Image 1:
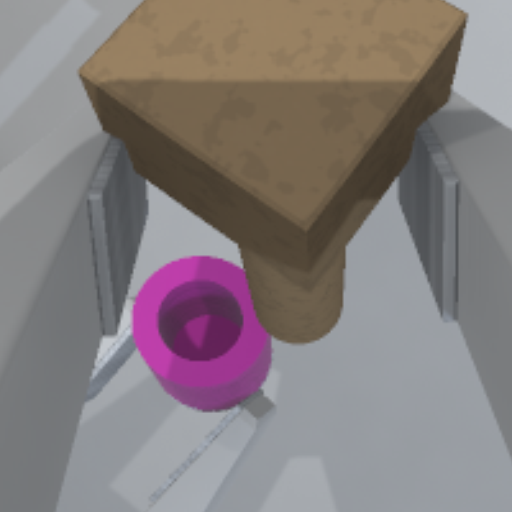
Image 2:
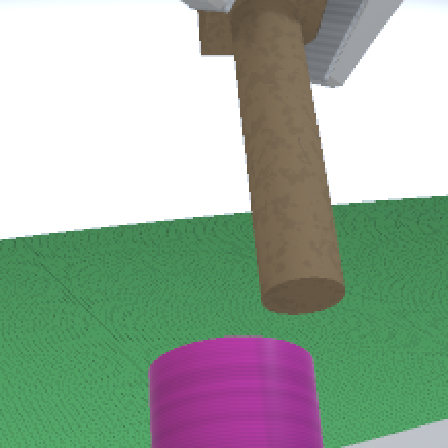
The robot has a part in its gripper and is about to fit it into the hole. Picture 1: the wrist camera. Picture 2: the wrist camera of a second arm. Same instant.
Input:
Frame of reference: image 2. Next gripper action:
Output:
Move the part 1.39 cm left and 1.33 cm towards the camera. Then guide it straight in.
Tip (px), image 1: (298, 301)
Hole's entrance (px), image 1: (199, 320)
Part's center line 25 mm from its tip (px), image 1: (294, 260)
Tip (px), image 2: (303, 296)
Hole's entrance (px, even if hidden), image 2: (231, 370)
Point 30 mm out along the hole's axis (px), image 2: (220, 216)
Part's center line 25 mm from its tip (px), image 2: (288, 186)
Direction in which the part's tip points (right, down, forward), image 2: [0.11, 0.92, -0.36]
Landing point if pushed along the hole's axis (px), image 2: (314, 389)
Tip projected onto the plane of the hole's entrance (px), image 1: (297, 326)
